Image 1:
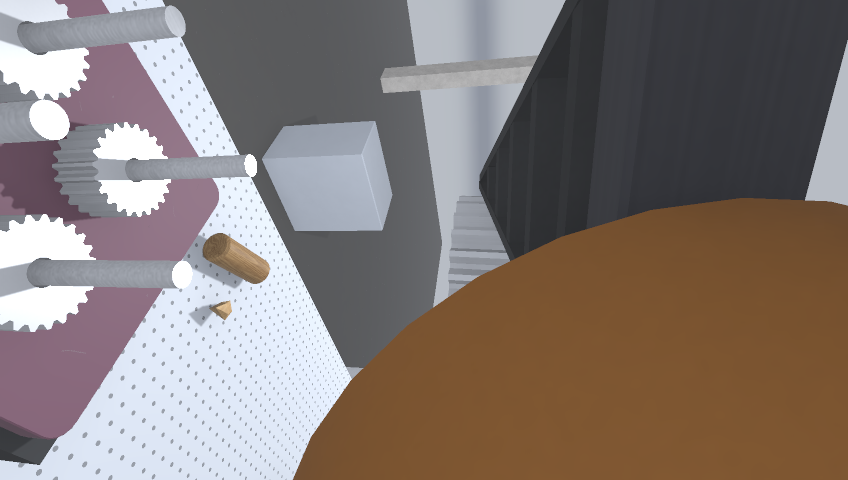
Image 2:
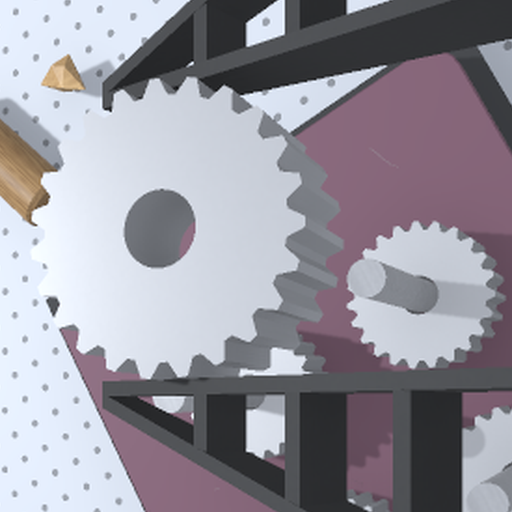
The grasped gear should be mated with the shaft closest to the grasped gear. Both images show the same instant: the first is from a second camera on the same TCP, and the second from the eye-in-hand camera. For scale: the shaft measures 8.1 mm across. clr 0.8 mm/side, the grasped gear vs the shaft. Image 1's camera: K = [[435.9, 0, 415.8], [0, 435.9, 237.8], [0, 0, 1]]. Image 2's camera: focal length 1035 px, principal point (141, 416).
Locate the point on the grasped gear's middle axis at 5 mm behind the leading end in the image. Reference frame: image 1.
(478, 269)

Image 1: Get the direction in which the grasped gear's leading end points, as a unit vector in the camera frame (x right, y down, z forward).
[-0.98, -0.04, 0.22]

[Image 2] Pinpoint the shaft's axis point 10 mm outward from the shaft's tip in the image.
(353, 273)

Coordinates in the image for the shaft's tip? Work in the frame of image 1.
(182, 274)

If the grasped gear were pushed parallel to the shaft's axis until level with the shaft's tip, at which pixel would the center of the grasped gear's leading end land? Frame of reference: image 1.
(180, 265)

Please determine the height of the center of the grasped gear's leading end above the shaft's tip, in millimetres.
81

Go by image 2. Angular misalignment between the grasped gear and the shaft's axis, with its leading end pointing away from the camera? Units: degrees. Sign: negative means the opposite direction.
1

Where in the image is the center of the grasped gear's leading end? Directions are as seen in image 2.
(211, 249)

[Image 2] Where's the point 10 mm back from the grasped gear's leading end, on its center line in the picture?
(183, 238)

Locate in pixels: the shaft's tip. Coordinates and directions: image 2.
(366, 278)

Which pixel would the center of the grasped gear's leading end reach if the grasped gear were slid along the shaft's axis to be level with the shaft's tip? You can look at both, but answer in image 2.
(365, 292)

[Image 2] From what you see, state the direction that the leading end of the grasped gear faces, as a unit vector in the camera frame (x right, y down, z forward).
[0.43, 0.00, 0.90]

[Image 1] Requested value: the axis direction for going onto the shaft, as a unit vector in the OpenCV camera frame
[-0.98, 0.00, 0.20]

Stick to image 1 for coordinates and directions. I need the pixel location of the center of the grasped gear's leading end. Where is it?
(458, 268)
